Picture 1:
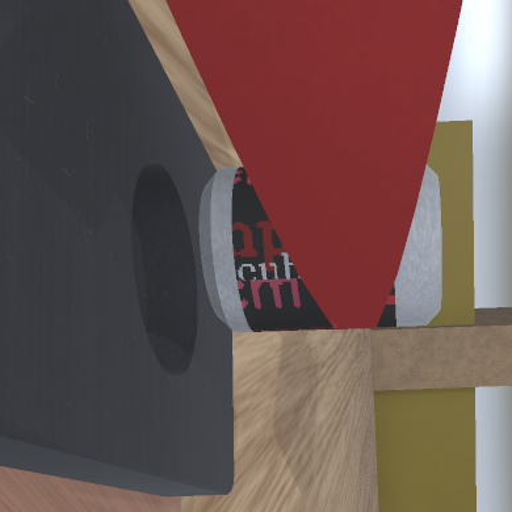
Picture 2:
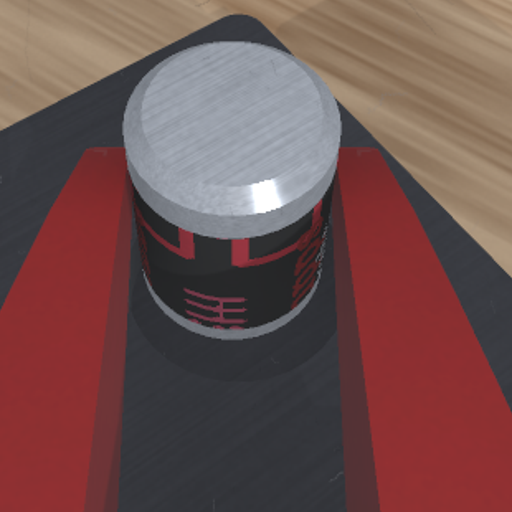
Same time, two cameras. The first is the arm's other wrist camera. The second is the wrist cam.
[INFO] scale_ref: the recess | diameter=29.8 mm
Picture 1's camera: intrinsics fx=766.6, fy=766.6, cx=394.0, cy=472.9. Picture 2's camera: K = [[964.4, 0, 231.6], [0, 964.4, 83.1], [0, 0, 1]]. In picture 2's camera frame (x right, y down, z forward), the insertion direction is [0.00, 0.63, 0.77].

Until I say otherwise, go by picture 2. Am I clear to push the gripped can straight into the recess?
Yes. It's lined up and straight, so guide it straight in.
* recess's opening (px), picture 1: [169, 272]
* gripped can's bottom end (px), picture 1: [216, 253]
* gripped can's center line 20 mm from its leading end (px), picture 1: [357, 247]
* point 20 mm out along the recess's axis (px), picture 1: [308, 267]
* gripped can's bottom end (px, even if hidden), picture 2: [232, 263]
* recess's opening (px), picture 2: [238, 273]
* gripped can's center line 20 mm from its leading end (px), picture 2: [232, 173]
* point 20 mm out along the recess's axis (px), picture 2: [238, 191]
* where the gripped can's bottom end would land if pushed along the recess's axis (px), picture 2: [232, 290]
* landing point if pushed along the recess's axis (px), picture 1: [165, 255]

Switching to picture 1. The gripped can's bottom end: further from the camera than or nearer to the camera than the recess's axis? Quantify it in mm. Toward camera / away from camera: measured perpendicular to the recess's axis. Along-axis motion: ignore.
1 mm nearer

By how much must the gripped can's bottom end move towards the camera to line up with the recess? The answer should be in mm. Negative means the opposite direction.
-1
